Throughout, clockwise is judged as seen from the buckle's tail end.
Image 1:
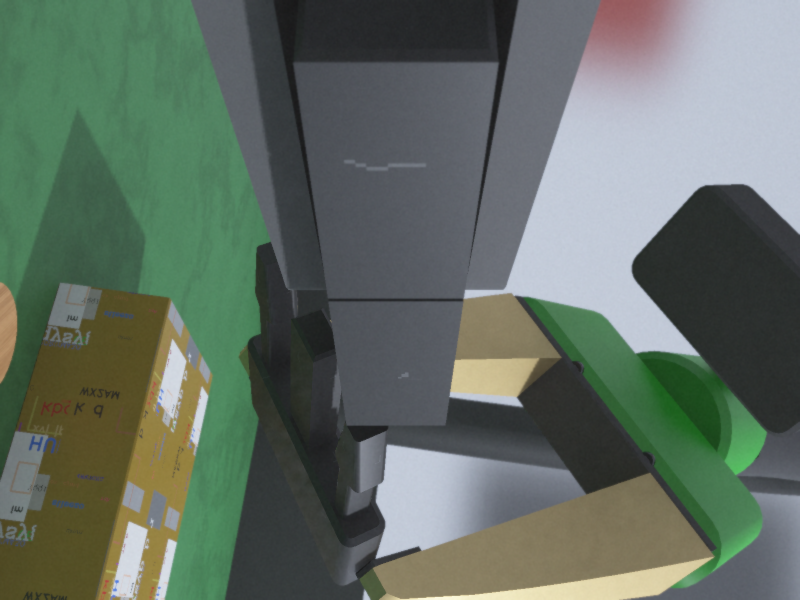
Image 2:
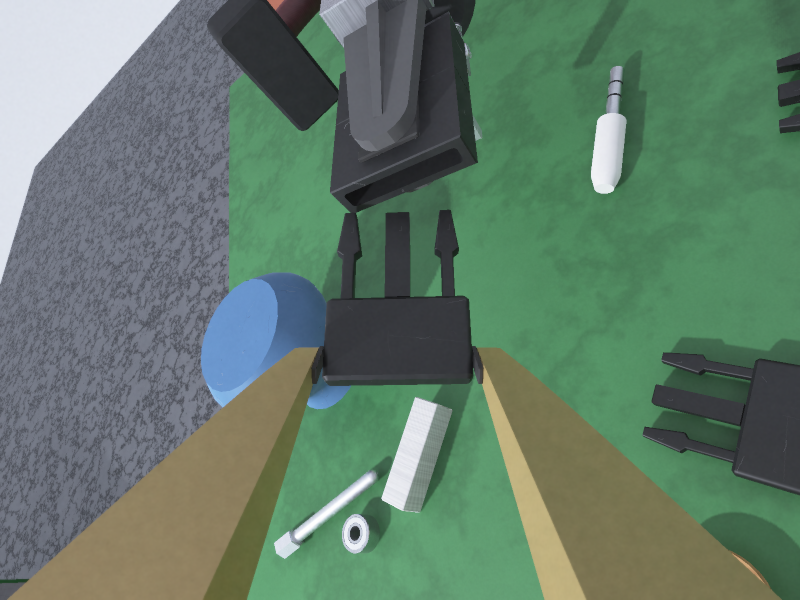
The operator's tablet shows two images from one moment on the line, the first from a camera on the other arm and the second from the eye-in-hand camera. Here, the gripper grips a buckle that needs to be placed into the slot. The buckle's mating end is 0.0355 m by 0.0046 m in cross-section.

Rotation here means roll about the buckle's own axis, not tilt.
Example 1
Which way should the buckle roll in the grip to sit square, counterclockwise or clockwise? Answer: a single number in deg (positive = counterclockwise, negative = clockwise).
-3
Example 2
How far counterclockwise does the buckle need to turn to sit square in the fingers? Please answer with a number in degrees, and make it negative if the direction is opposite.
-3
